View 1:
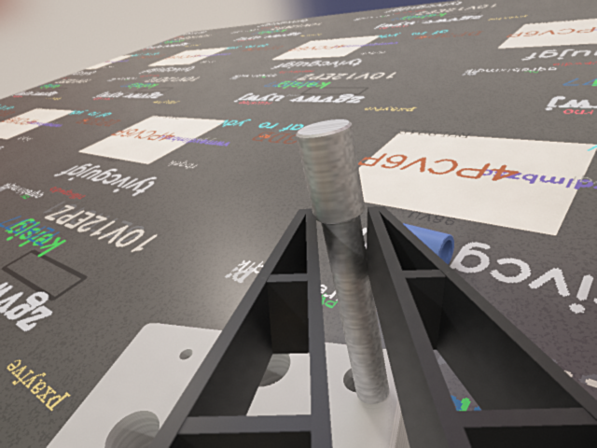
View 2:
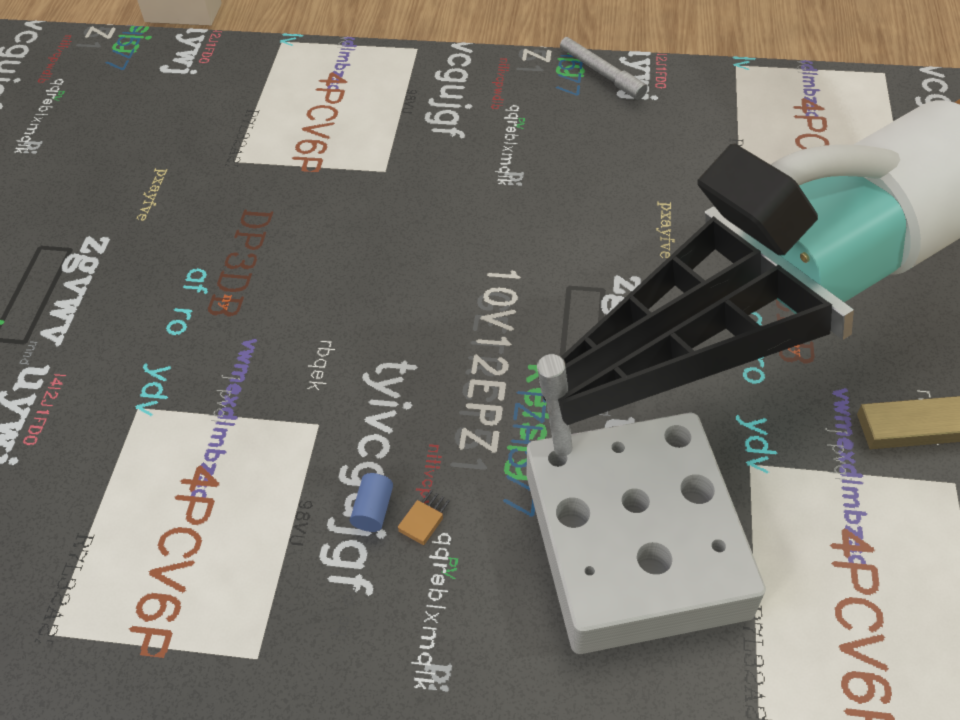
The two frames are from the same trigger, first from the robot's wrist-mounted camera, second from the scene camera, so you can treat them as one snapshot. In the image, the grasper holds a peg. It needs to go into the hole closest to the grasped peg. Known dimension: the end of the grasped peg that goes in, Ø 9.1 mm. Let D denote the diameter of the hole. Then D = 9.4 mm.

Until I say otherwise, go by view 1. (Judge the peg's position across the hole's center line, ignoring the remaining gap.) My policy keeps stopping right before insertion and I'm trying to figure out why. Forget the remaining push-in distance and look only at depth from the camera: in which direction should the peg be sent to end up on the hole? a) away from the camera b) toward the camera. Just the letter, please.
a

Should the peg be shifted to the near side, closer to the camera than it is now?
No

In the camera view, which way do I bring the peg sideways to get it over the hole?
To the left

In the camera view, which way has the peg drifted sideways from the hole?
To the right

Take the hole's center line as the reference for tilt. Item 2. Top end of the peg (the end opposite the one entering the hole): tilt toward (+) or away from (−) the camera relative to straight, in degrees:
-7°

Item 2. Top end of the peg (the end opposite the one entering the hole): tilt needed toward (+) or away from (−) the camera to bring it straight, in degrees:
7°

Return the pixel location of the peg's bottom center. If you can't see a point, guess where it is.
(372, 391)

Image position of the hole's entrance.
(359, 378)

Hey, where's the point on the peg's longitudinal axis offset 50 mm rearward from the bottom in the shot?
(342, 229)

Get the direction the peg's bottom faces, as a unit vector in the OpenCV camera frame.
[0.21, 0.89, 0.40]

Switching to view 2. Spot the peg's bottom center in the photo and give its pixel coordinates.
(563, 447)

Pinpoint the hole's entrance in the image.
(557, 458)

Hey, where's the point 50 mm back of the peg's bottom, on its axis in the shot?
(555, 394)

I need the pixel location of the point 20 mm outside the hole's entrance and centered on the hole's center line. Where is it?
(558, 435)

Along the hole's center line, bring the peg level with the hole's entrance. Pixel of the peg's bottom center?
(563, 448)

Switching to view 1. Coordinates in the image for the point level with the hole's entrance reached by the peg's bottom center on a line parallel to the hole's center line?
(373, 392)
